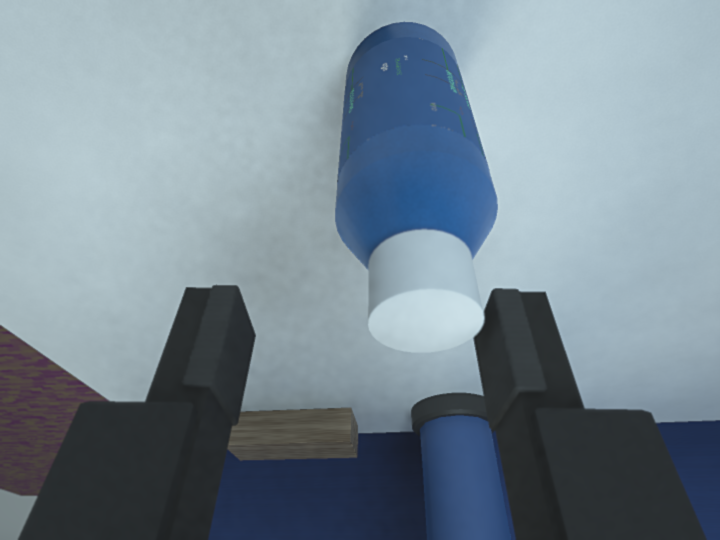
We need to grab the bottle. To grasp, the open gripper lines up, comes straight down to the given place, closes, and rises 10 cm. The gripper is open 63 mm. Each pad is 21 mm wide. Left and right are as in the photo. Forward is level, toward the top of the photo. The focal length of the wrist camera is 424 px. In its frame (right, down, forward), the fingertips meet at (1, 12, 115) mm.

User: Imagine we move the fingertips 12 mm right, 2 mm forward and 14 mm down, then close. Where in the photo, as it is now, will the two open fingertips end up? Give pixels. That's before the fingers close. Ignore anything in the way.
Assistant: (298, 267) and (517, 270)

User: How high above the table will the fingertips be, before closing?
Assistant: 102 mm

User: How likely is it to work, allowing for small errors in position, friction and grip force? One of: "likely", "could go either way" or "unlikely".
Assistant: likely
